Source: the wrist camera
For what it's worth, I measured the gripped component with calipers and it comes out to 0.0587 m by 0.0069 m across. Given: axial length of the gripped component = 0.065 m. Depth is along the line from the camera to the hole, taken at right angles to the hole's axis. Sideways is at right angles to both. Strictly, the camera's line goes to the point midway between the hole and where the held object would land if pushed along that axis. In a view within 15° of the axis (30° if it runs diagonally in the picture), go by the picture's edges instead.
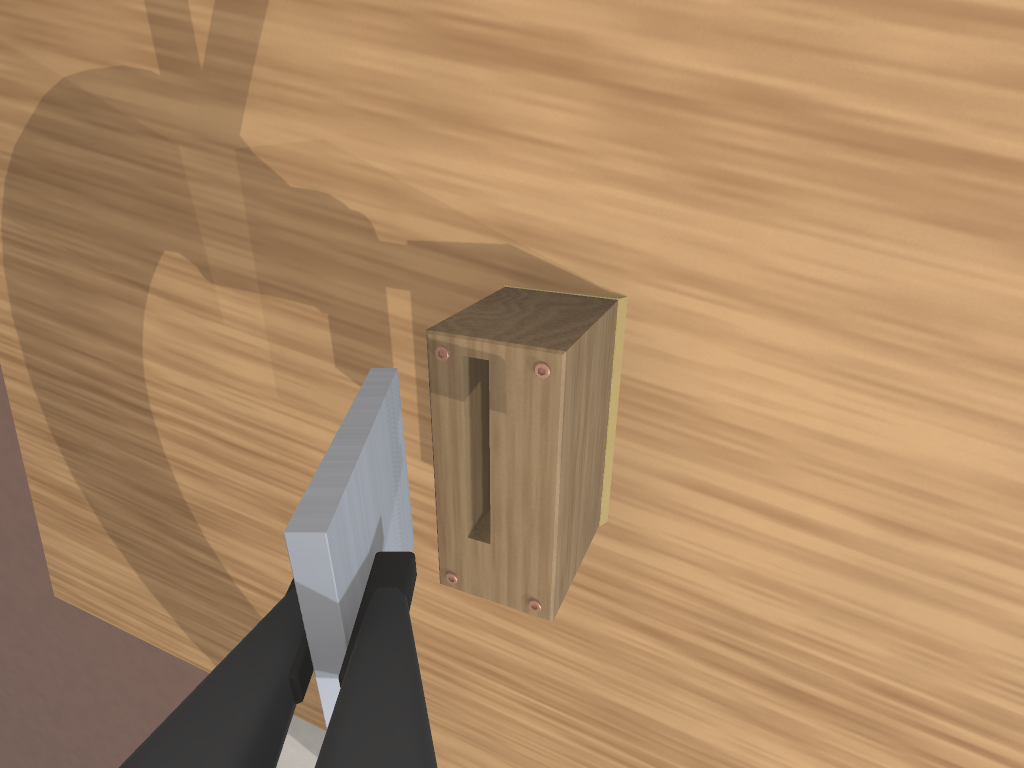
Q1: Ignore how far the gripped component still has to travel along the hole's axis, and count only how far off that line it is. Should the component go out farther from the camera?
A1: No

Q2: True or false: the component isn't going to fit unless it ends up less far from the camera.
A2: True

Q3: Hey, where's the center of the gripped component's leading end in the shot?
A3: (394, 461)

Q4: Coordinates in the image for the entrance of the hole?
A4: (477, 456)

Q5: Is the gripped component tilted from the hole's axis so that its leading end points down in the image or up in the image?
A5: Up

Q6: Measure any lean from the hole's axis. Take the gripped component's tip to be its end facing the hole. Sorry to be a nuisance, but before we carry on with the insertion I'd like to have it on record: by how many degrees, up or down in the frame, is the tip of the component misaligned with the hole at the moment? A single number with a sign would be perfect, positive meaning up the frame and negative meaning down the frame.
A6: +19.0°

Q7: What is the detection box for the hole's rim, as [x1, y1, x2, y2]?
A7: [462, 355, 490, 544]

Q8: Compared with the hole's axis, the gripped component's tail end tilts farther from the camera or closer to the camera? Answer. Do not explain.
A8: Closer

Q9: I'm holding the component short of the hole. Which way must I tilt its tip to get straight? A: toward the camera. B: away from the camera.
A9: A

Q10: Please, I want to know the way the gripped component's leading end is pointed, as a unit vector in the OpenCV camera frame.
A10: [0.00, -0.44, 0.90]

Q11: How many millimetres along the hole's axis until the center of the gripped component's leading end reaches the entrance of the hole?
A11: 9.7 mm

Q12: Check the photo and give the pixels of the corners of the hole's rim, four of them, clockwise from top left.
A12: (462, 355), (488, 360), (490, 544), (467, 537)

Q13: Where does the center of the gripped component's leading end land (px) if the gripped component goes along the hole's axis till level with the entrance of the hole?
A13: (413, 446)

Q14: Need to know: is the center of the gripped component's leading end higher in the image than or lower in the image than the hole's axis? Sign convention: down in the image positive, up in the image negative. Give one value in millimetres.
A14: -14.9

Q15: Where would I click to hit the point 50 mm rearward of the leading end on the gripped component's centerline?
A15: (350, 596)

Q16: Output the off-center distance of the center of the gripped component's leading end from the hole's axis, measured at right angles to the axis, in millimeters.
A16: 21.5 mm
